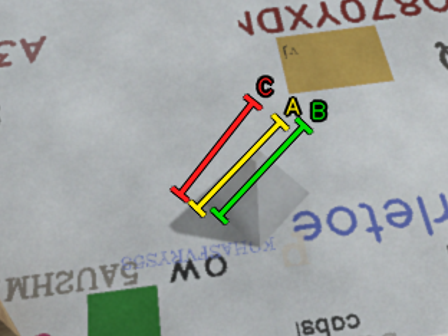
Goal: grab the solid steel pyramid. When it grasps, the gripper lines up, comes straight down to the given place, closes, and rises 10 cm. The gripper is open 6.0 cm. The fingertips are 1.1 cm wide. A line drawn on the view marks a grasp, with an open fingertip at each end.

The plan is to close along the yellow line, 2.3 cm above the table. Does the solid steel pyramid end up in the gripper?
Yes.
